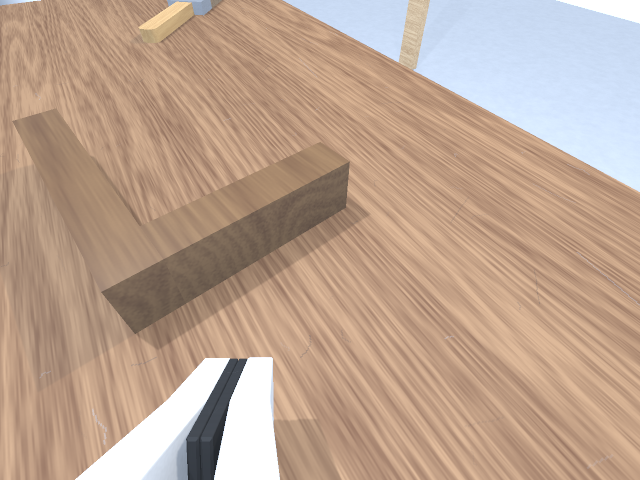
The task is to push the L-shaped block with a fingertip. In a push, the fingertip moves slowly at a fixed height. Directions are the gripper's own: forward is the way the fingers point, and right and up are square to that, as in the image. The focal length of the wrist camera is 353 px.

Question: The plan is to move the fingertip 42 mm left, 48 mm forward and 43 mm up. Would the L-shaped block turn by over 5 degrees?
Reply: No.
